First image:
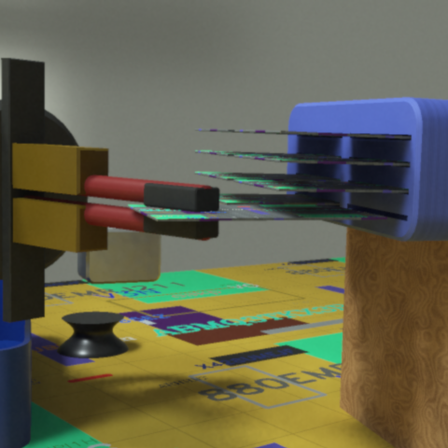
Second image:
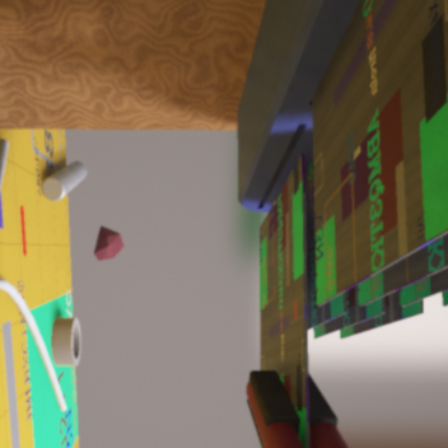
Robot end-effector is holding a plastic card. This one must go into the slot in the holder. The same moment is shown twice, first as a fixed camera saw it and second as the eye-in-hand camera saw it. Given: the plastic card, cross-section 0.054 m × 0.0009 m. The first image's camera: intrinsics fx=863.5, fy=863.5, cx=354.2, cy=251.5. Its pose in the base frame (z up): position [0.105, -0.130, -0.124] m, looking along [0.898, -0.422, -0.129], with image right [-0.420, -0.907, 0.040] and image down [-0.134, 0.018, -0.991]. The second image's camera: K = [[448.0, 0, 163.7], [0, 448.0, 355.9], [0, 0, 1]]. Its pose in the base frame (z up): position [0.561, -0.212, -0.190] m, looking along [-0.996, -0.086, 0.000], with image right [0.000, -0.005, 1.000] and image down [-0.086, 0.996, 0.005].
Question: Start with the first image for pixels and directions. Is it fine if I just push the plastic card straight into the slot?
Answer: Yes. It's lined up and straight, so guide it straight in.
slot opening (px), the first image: (375, 211)
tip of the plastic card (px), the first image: (357, 211)
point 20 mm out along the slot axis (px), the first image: (329, 211)
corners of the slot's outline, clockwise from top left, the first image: (347, 203), (407, 215), (407, 221), (347, 208)
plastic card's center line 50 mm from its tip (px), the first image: (237, 212)
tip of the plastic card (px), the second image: (277, 197)
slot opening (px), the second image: (277, 174)
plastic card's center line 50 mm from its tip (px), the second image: (279, 348)
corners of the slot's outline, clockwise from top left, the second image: (299, 124), (307, 124), (262, 208), (257, 208)
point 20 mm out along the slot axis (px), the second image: (278, 232)
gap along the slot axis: 8 mm
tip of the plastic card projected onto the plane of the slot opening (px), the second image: (277, 174)
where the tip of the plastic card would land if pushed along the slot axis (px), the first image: (375, 211)
